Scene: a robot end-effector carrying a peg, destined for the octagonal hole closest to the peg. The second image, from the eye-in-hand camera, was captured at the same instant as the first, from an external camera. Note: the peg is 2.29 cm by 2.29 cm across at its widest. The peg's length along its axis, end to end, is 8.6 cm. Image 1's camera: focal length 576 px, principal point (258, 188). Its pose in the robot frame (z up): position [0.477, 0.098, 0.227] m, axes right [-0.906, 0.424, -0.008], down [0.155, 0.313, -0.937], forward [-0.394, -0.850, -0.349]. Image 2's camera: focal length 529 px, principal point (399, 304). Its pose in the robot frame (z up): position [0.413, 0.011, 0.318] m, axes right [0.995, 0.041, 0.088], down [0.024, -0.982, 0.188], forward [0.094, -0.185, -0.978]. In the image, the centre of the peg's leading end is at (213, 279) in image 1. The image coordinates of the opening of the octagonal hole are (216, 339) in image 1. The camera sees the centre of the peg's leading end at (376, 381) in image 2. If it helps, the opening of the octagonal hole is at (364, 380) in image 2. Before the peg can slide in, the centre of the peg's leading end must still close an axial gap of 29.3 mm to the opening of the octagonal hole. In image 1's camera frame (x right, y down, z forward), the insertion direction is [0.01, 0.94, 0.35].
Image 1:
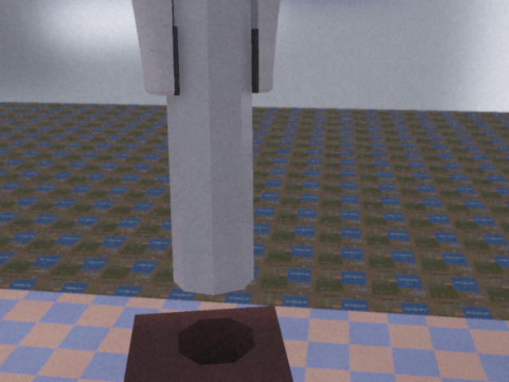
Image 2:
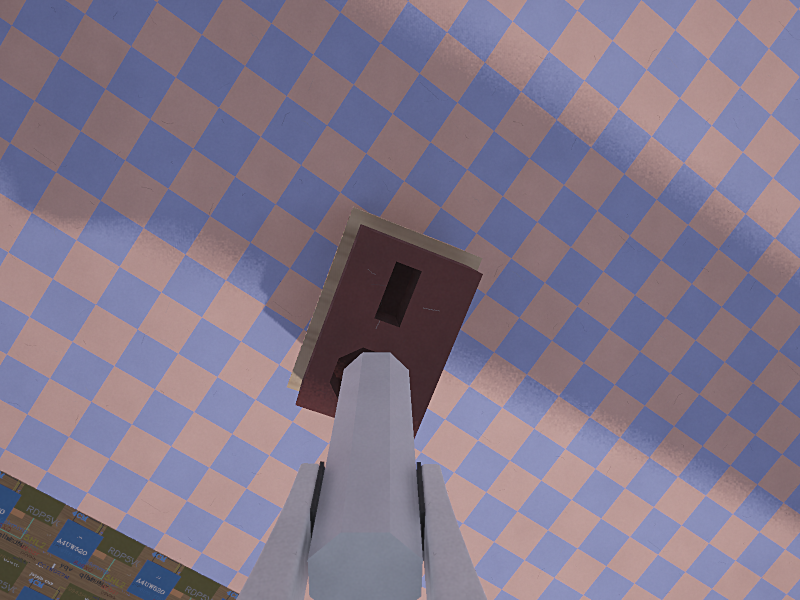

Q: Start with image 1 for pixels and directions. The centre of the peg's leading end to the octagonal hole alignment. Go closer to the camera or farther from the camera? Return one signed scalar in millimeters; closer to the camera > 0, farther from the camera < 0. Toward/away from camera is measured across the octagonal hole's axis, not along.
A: -10
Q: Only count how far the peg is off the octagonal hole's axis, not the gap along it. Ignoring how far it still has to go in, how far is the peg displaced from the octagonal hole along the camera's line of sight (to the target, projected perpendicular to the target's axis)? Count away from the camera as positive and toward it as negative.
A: -10 mm
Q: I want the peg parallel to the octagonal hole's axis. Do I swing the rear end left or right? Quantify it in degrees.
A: 1° left
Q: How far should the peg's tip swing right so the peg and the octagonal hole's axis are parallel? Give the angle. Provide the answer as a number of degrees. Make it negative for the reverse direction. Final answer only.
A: 1
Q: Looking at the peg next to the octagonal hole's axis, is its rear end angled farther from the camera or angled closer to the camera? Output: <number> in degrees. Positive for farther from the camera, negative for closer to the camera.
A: 9
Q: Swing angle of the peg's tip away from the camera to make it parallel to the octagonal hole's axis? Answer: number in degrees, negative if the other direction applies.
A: 9
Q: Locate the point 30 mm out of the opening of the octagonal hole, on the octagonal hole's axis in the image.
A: (212, 262)
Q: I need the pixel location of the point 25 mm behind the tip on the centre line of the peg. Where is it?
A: (212, 201)
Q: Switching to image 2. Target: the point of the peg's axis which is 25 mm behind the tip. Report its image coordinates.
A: (374, 418)
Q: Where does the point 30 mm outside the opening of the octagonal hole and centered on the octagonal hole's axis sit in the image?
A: (366, 408)
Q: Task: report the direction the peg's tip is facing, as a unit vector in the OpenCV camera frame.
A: [-0.02, -0.32, 0.95]
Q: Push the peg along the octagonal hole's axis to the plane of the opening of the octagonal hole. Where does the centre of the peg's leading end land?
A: (373, 358)
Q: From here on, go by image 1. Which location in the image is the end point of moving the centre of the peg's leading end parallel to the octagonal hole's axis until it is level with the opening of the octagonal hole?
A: (217, 358)
